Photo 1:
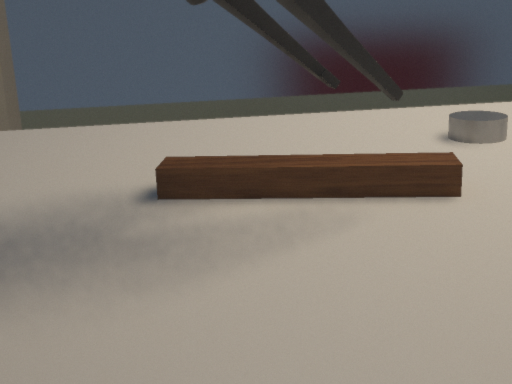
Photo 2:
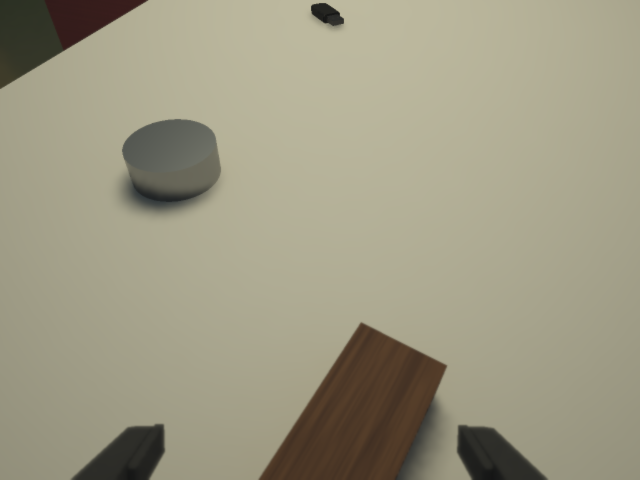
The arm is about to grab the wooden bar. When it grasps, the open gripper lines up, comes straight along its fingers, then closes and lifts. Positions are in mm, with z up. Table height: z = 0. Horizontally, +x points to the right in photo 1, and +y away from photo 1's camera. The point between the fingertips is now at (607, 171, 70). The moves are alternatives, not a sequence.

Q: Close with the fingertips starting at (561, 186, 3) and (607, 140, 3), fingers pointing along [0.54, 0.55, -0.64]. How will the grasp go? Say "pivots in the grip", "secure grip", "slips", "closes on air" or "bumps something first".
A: bumps something first

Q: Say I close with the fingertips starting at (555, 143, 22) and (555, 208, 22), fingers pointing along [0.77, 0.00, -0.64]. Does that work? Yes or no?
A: Yes

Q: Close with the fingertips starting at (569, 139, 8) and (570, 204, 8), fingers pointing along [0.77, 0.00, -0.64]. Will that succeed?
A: Yes

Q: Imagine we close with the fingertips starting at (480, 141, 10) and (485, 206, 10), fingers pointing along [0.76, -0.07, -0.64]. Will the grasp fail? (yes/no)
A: no

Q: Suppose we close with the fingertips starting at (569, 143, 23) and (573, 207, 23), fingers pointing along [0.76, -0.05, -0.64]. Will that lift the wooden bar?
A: Yes

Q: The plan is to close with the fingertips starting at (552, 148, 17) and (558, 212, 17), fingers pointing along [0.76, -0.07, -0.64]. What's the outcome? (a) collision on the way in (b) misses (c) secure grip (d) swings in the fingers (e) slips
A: c
